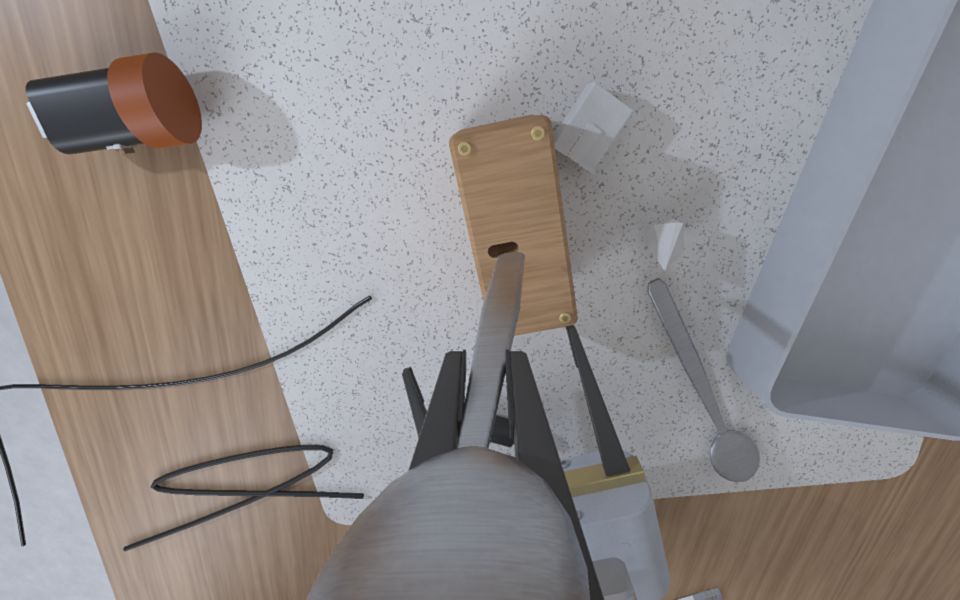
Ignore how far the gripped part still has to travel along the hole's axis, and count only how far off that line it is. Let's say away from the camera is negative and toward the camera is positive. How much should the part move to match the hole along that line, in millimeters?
-1 mm
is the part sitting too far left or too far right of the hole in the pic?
too far right
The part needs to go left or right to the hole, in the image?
Left
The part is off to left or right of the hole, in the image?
Right
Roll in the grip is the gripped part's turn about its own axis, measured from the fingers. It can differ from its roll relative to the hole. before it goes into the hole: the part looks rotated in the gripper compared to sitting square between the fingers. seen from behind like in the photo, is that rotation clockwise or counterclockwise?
counterclockwise
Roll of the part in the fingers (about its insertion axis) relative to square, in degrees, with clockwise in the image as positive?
-8°
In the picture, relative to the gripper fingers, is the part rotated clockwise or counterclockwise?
It's rotated counterclockwise.
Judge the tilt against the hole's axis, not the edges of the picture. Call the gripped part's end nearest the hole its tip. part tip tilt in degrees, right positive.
6
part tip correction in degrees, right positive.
-6
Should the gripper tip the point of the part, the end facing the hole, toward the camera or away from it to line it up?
Toward the camera
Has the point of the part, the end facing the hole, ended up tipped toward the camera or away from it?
Away from it
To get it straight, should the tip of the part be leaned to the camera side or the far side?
Lean it 3° to the camera side.
